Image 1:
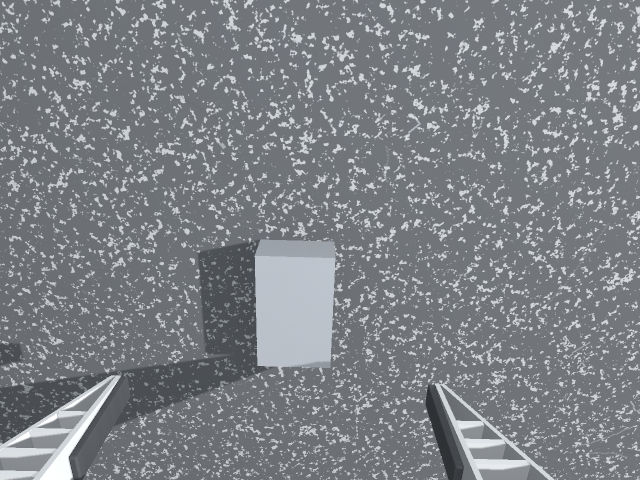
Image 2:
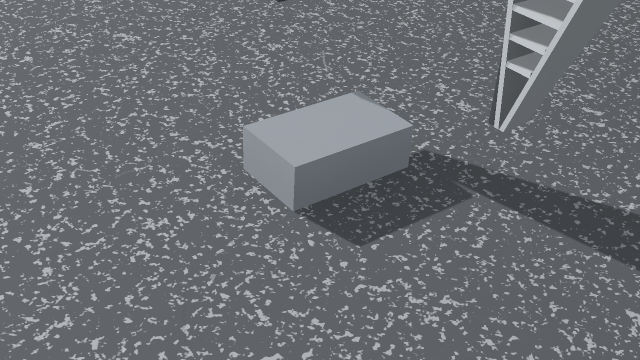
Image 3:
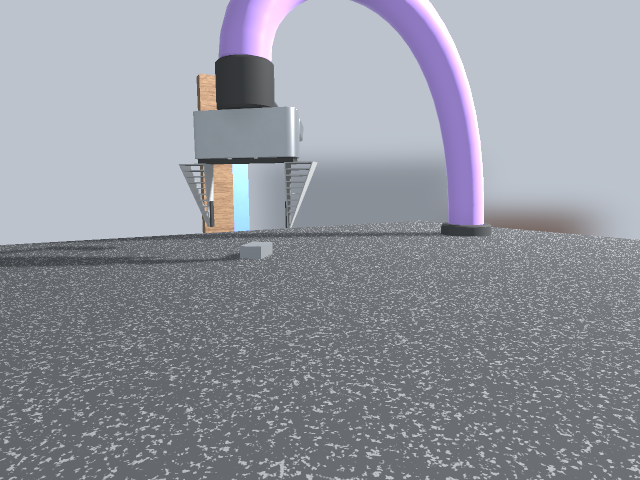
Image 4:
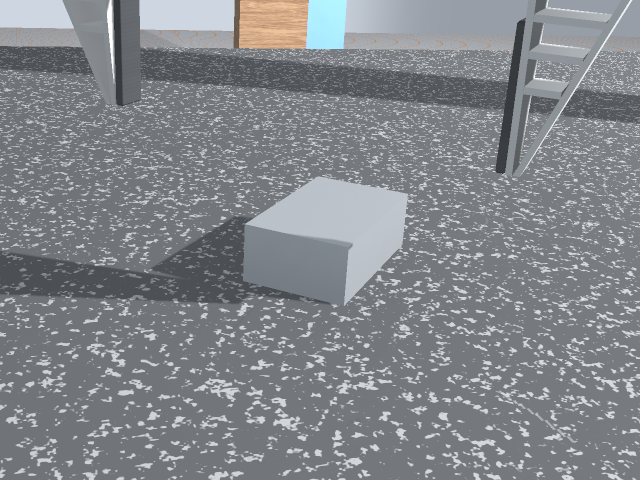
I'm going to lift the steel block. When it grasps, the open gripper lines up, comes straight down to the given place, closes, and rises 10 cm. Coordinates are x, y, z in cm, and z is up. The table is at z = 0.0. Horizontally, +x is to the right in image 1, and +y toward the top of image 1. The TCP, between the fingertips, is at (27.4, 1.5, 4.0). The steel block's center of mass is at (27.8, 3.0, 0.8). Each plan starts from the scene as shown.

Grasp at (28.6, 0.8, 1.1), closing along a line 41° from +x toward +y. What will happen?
It slips out as the fingers close.

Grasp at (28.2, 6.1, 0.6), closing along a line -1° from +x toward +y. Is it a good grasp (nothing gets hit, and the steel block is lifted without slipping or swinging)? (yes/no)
no

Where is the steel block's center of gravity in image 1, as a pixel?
(295, 304)
